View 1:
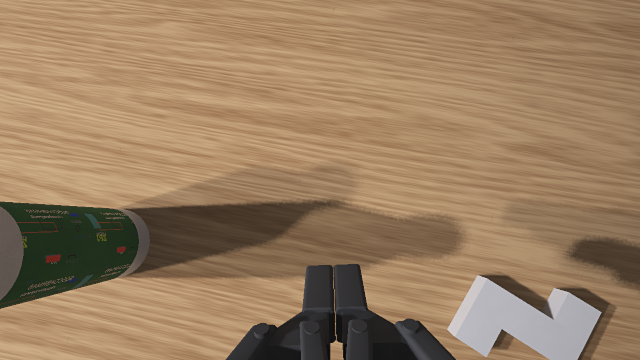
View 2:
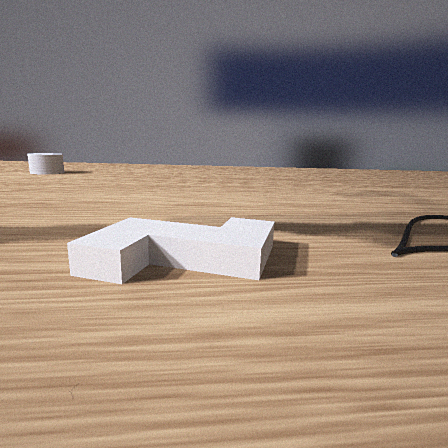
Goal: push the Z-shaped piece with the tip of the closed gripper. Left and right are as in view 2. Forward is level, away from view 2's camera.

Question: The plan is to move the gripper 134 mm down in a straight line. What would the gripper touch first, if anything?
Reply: The table
